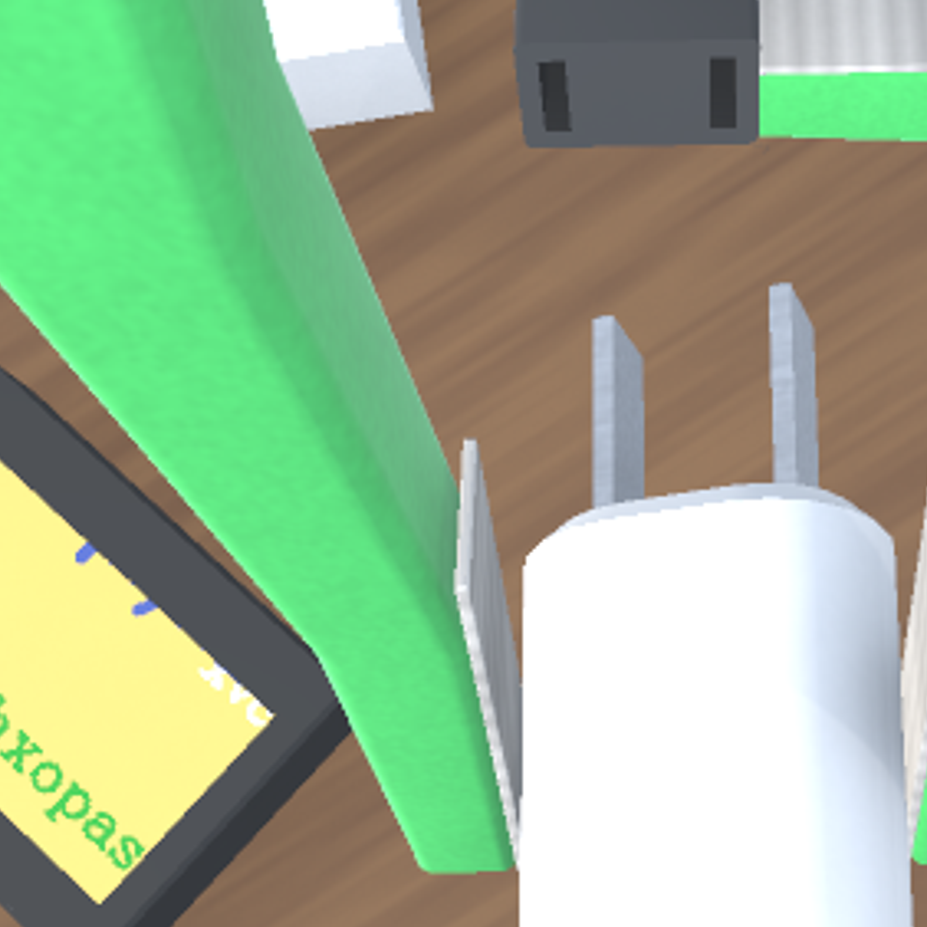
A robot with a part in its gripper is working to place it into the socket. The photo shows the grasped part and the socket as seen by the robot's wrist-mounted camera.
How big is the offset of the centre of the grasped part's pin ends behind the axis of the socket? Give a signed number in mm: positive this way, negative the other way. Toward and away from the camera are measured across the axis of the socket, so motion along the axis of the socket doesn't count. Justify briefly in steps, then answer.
Leading end at (703, 319), socket at (639, 95)
Gap along the axis ≈ 22.1 mm
Pushed straight in, it lands at (700, 91)
Its miss has a component of 3.9 px toward the viewer
Scale that way ≈ 10.25 px/mm
Offset = 3.9 / 10.25 = 0.4 mm
Answer: -0.4
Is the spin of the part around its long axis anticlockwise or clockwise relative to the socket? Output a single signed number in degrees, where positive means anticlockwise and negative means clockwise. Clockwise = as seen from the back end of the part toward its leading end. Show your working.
Across its leading end, its midline runs from (608, 336) to (801, 301)
Matched to the socket, that would run from (602, 321) to (805, 317)
So it's rolled about 17° anticlockwise
Answer: 17
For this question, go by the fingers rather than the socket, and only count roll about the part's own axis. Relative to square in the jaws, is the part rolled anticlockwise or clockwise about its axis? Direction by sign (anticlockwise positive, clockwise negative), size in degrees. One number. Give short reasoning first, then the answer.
Across its leading end, its midline runs from (608, 336) to (801, 301)
Square in the fingers, that would run from (602, 321) to (805, 317)
So it's rolled about 17° anticlockwise
Answer: 17
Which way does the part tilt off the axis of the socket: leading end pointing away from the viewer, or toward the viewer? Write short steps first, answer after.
Leading end at (703, 319)
30 mm back along its center line: (711, 724)
If it were straight, that would be at (709, 689)
The difference has a component of 41.1 px away from the viewer
At about 7.72 px/mm, that's 41.1 / 7.72 = 5.3 mm
Its back end leans asin(5.3 / 30) = 10° that way, so its leading end points toward the viewer
Answer: toward
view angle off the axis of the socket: 43°
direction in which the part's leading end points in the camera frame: [-0.01, -0.95, 0.30]
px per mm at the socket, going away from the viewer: 10.2
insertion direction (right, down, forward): [-0.01, -0.89, 0.46]
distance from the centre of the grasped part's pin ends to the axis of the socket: 4.6 mm
